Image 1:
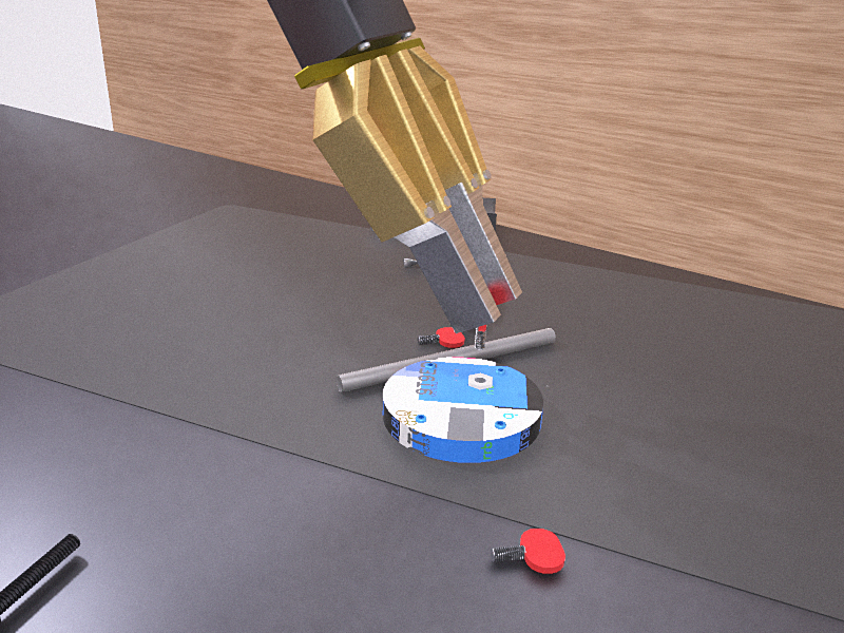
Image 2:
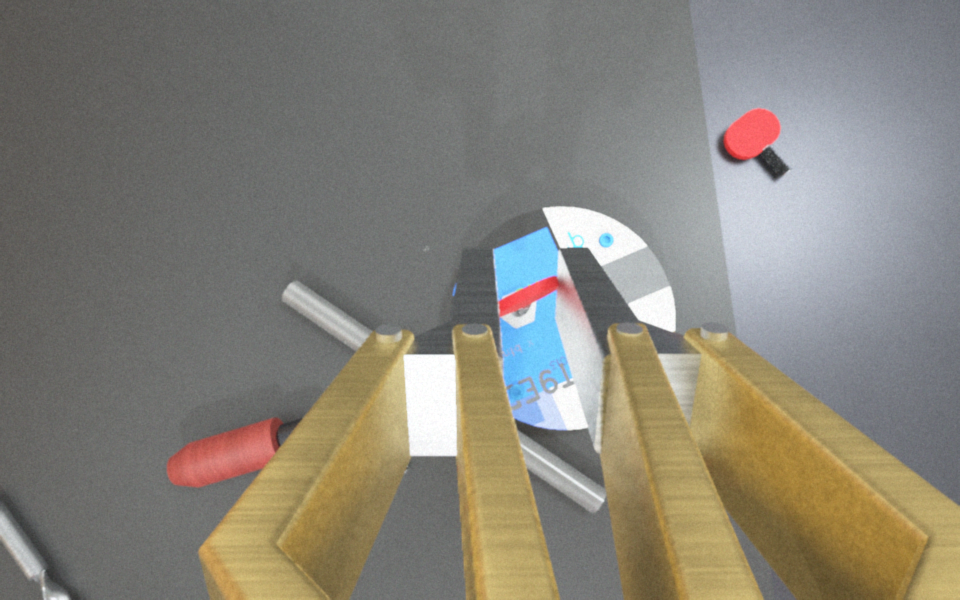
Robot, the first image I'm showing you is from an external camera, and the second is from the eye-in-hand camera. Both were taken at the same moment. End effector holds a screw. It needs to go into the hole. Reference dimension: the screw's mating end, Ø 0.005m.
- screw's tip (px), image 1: (479, 347)
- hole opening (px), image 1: (480, 379)
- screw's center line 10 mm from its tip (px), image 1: (481, 328)
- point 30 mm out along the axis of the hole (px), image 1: (484, 323)
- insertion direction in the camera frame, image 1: [-0.03, 0.91, 0.42]
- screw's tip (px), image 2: (520, 307)
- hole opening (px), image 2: (518, 308)
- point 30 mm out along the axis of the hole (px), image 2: (519, 297)
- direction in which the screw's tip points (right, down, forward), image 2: [-0.01, 0.18, 0.98]
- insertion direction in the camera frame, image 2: [0.05, 0.13, 0.99]
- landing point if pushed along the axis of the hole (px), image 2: (519, 313)
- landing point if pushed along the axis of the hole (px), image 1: (477, 379)

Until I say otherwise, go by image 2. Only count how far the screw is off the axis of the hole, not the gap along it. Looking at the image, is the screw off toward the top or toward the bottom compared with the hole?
It's off toward the bottom of the image.

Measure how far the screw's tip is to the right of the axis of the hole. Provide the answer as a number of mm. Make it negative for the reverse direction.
1

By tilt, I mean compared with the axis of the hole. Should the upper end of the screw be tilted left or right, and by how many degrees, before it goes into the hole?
Left, 3.3 degrees

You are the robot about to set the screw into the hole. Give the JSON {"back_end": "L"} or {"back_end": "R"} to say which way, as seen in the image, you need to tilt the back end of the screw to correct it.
{"back_end": "L"}

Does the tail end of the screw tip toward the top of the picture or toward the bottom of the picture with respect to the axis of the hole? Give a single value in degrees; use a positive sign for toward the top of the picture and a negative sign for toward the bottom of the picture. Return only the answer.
2.7

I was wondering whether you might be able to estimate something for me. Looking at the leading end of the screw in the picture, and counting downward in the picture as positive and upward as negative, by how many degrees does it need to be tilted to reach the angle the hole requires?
-2.7°

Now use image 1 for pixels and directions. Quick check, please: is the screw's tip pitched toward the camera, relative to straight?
No

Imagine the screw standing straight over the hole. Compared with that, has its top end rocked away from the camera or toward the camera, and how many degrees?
Toward the camera, 4.1 degrees.
